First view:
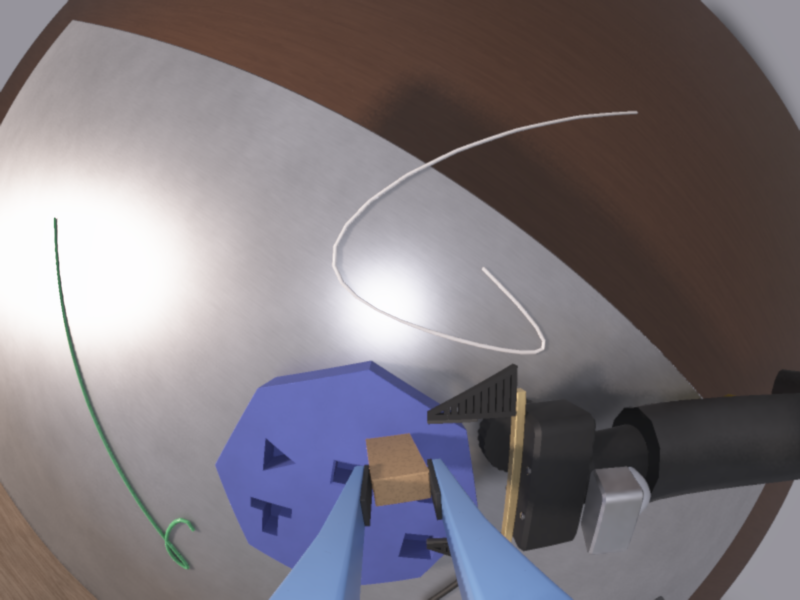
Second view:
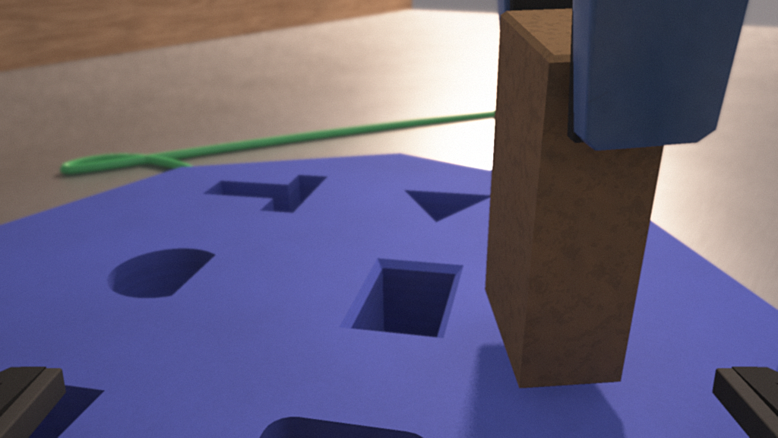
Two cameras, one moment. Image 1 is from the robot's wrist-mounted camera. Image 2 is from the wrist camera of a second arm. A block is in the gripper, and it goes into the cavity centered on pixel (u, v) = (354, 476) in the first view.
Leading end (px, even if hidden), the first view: (388, 447)
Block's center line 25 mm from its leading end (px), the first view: (394, 464)
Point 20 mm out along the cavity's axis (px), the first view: (352, 492)
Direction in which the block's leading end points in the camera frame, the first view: [-0.15, 0.03, 0.99]
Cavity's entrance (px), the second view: (406, 293)
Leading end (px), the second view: (545, 334)
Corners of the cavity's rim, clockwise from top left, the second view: (382, 261), (455, 267), (436, 332), (349, 323)
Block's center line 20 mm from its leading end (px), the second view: (556, 234)
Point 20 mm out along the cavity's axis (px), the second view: (406, 203)
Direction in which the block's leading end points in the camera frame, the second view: [0.02, 0.88, 0.47]
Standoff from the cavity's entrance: 3.9 mm
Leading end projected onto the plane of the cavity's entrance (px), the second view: (544, 353)
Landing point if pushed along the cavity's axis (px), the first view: (388, 444)

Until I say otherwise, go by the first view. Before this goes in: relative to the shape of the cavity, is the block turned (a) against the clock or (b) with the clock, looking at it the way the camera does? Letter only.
a

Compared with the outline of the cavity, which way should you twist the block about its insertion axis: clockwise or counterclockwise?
Twist it clockwise.

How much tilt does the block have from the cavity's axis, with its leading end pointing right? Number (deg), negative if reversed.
-6.2

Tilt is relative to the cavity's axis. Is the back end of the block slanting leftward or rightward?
It slants rightward.

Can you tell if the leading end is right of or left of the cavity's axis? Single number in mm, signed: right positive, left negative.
20.0

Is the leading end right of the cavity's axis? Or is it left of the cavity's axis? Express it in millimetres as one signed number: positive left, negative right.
-20.0

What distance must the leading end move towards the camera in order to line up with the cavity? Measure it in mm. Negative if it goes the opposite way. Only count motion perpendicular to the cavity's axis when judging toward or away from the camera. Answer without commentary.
-26.3

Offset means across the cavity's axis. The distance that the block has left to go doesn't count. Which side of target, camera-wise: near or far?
Near.

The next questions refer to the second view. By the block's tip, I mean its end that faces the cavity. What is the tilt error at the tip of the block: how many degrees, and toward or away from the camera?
6.2° away from the camera

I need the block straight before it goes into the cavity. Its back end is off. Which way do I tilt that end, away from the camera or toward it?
Away from the camera.

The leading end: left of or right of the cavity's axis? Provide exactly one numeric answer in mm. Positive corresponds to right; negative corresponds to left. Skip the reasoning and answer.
26.5

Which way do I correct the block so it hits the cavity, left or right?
left
